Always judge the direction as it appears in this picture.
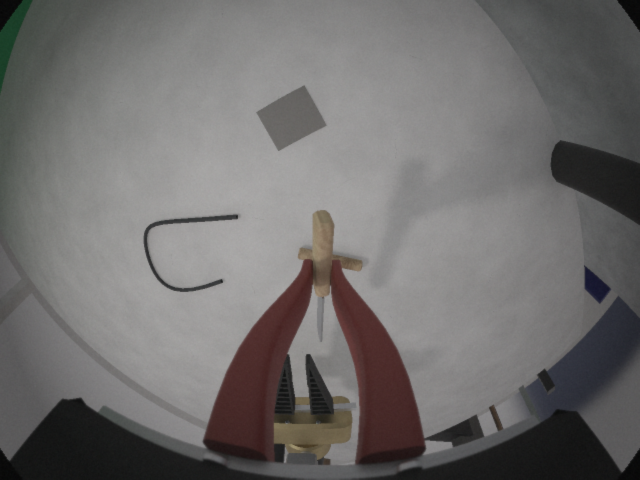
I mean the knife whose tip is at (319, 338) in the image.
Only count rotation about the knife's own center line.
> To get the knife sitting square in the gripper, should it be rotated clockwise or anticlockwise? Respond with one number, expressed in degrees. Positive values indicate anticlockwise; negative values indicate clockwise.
-12

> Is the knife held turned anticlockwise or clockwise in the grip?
anticlockwise
